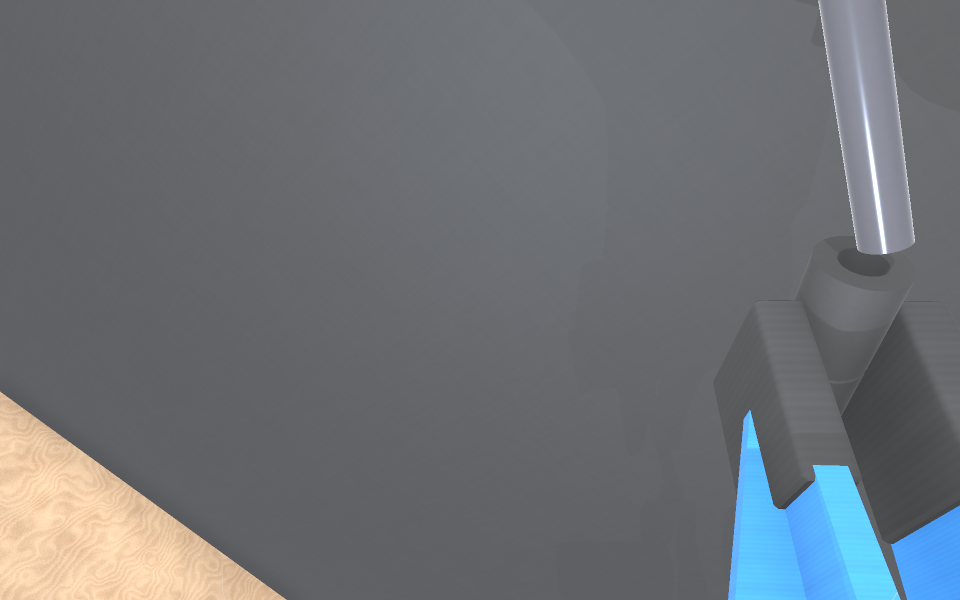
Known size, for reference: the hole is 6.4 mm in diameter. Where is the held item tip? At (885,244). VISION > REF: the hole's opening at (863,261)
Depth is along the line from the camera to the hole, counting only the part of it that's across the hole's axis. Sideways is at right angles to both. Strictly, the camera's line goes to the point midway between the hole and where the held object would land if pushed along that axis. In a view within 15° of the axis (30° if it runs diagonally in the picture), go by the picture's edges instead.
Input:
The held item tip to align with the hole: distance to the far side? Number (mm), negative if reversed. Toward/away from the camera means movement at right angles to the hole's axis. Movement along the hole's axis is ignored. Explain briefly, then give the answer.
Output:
Tip at (885,244), hole at (863,261)
Gap along the axis ≈ 4.2 mm
Pushed straight in, it lands at (872,270)
Its miss has a component of 5.1 px to the near side
Scale that way ≈ 4.14 px/mm
Offset = 5.1 / 4.14 = 1.2 mm
Answer: 1.2

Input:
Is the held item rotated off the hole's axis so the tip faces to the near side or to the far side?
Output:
Near side

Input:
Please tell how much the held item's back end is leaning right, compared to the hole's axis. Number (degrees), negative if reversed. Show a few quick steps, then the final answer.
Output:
Tip at (885,244)
20 mm back along its center line: (863,88)
If it were straight, that would be at (959,89)
The difference has a component of 91.5 px left
At about 10.34 px/mm, that's 91.5 / 10.34 = 8.8 mm
Its back end leans asin(8.8 / 20) = 26° that way, so its tip points right
Answer: -26
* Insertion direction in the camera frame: [0.04, 0.76, 0.65]
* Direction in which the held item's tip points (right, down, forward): [0.34, 0.88, 0.32]
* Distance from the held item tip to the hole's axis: 1.9 mm
